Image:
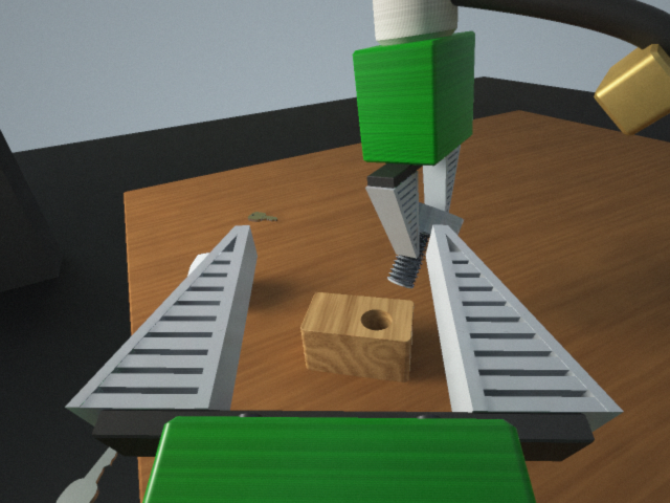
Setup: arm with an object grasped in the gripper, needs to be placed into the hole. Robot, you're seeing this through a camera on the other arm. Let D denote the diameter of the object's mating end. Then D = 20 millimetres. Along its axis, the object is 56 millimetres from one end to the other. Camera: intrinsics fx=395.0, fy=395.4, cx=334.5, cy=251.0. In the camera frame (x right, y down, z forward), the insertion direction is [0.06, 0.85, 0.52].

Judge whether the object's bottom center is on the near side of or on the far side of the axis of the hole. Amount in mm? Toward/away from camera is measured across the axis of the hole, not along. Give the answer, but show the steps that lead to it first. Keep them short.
Bottom at (400, 283), hole at (376, 319)
Gap along the axis ≈ 7.7 mm
Pushed straight in, it lands at (399, 292)
Its miss has a component of 27.9 px to the far side
Scale that way ≈ 0.94 px/mm
Offset = 27.9 / 0.94 = 29.7 mm
Final answer: Far side, 29.7 mm

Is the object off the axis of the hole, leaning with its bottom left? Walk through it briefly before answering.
Bottom at (400, 283)
50 mm back along its center line: (426, 216)
If it were straight, that would be at (402, 219)
The difference has a component of 26.3 px right
At about 1.54 px/mm, that's 26.3 / 1.54 = 17.1 mm
Its top leans asin(17.1 / 50) = 20° that way, so its bottom points left
Final answer: Yes

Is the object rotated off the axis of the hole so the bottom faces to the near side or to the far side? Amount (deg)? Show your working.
If it were straight, the object would be seen about 54° from end-on
It's seen about 82° from end-on
Its top leans 82 - 54 = 28° to the far side, so its bottom points to the near side
Final answer: Near side, 28 degrees

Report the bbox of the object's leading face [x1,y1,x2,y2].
[388, 278, 412, 288]

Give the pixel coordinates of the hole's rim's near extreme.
(375, 330)

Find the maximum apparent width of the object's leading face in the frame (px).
26 px

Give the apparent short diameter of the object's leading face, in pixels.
4 px

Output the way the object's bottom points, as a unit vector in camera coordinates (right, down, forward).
[-0.34, 0.93, 0.13]
